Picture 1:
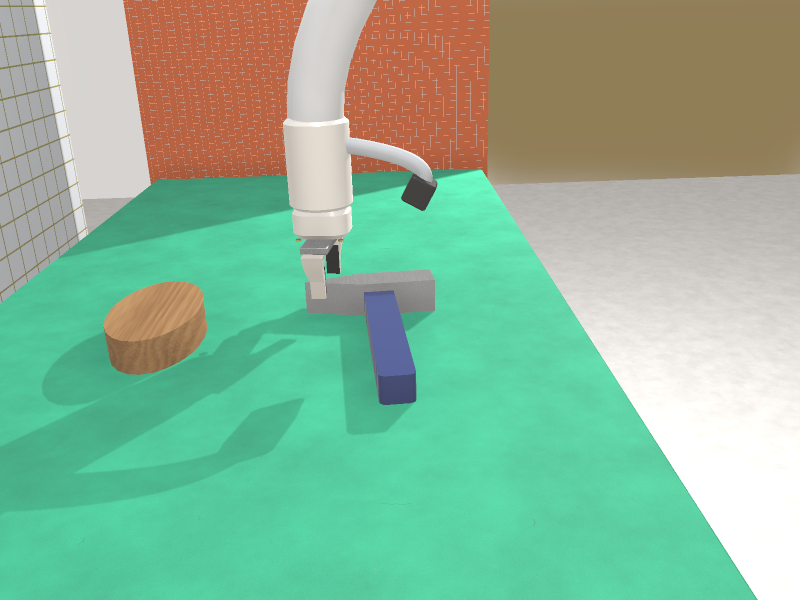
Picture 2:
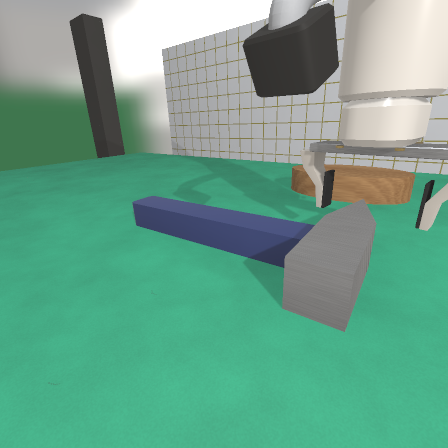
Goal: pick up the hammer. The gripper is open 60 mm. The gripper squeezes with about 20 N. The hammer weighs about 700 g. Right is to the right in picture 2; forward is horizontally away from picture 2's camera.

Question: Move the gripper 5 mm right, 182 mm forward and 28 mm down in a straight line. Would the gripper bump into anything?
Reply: Yes.
